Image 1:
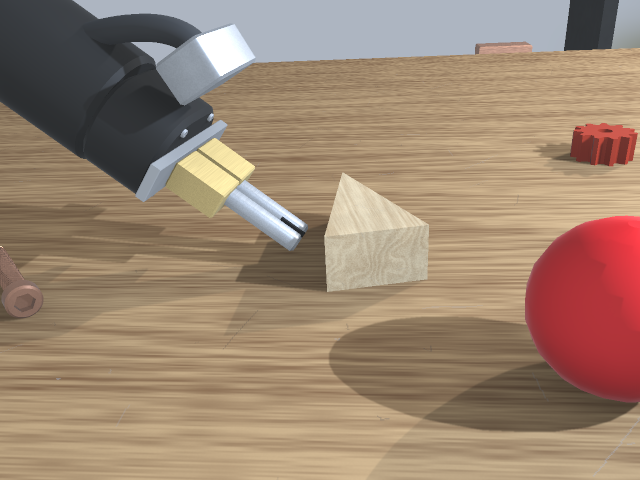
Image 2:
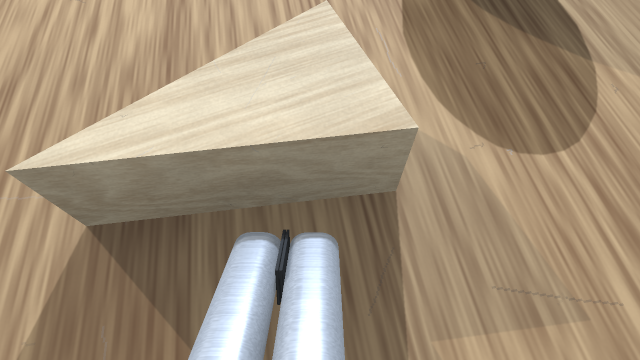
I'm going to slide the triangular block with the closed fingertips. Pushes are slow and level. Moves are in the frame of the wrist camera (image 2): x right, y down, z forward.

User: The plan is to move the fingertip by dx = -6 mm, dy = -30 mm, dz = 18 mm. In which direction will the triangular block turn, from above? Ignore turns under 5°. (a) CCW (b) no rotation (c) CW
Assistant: b
